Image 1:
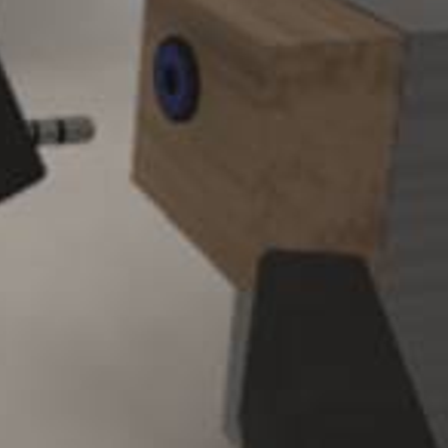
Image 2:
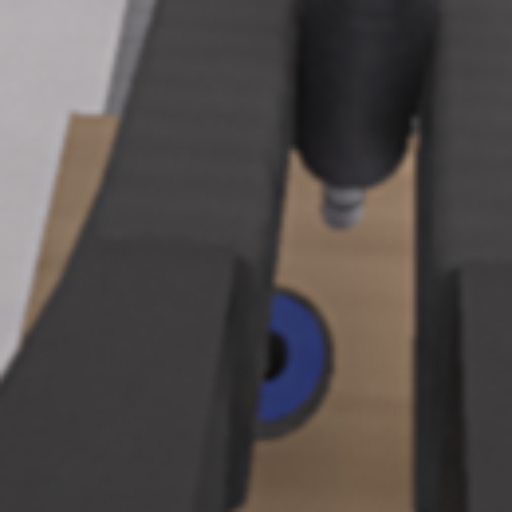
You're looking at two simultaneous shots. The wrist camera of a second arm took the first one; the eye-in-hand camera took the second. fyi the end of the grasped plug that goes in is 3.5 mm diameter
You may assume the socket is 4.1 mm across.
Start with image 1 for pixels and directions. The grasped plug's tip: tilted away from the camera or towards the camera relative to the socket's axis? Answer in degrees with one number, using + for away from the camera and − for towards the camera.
-1.4

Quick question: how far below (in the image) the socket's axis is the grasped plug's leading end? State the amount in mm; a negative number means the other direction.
5.4

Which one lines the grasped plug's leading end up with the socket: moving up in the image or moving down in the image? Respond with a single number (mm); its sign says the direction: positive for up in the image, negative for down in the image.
5.4

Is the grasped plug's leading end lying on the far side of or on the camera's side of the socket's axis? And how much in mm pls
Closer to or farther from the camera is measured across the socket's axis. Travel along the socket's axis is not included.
Far side, 8.1 mm
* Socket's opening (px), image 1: (170, 79)
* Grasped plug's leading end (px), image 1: (91, 128)
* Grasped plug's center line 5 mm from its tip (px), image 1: (55, 131)
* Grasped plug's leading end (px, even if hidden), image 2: (340, 211)
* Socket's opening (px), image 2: (264, 355)
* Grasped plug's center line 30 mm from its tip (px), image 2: (367, 19)
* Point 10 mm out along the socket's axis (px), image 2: (264, 306)
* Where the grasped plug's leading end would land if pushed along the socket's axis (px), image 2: (337, 255)
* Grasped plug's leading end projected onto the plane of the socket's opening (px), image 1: (148, 123)

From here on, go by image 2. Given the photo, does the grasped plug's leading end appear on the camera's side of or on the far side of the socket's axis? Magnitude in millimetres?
Far side, 7.8 mm

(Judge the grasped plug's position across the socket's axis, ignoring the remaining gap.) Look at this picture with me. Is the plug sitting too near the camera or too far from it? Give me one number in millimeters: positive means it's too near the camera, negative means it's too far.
-7.8 mm

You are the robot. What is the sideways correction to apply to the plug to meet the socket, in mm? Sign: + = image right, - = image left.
-5.7 mm

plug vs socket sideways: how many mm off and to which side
5.7 mm, right
